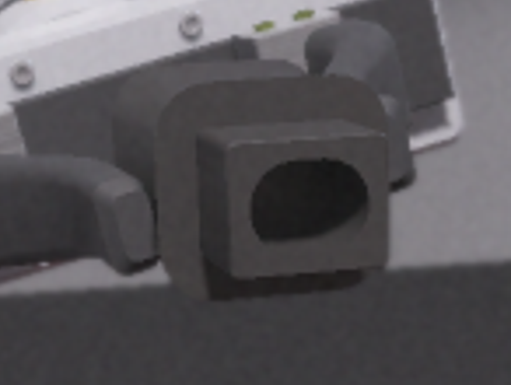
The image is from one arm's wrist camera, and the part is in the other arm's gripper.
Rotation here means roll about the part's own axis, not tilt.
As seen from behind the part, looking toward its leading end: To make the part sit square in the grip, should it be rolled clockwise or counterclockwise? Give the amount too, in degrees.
Clockwise, 13°
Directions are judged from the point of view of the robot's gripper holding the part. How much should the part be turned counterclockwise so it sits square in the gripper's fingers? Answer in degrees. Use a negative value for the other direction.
-13
